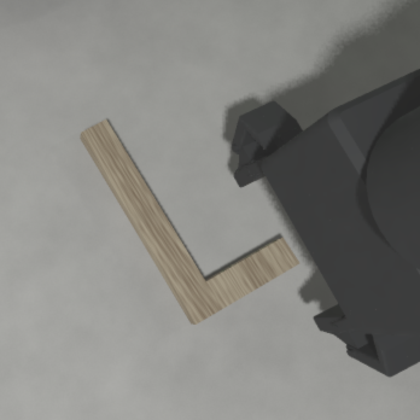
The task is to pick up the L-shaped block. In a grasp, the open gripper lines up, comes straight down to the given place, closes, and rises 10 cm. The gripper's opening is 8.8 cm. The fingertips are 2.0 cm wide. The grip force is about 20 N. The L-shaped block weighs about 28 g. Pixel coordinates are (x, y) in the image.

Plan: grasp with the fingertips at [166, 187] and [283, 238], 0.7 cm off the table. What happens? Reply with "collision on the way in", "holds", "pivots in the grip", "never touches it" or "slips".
collision on the way in
